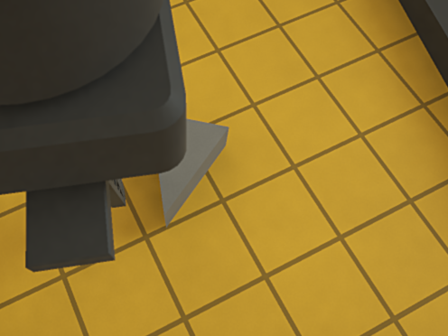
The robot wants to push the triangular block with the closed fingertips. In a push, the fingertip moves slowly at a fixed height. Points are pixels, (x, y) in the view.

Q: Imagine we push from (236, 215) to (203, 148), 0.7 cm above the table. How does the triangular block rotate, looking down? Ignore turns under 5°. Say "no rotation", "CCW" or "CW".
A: CCW
